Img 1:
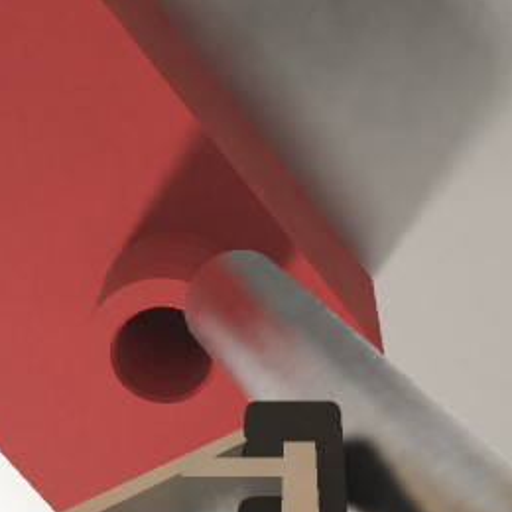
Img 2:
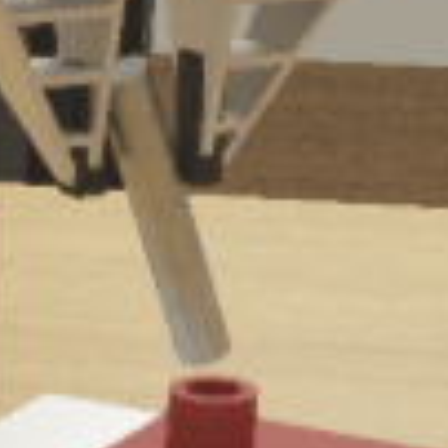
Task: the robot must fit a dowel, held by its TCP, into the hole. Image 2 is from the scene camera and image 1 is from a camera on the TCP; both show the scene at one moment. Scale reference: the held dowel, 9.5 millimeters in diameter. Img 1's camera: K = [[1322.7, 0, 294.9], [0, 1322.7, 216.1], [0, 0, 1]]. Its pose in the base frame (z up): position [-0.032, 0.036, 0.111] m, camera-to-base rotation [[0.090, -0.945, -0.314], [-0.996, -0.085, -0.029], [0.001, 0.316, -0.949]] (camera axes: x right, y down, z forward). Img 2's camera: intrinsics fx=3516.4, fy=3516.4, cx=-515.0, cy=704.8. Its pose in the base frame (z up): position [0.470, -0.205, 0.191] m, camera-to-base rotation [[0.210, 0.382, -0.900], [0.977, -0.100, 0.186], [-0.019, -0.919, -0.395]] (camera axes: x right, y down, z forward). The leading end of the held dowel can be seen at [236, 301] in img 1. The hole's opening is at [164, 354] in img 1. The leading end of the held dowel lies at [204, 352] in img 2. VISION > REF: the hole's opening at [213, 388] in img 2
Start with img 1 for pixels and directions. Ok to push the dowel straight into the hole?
Not yet. Swing the dowel's rear end 21° left and 6° to the far side, pivoting on its tip. Move the dowel 6 mm left and 11 mm to the far side. Then slide it straight in.
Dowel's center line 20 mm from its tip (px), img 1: [324, 389]
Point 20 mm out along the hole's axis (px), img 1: [141, 454]
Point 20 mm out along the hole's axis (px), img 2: [220, 279]
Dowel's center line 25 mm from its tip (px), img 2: [167, 227]
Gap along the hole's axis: 10 mm
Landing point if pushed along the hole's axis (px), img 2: [201, 409]
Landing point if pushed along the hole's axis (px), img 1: [240, 260]
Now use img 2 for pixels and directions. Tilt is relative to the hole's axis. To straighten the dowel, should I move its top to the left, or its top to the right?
Top to the right
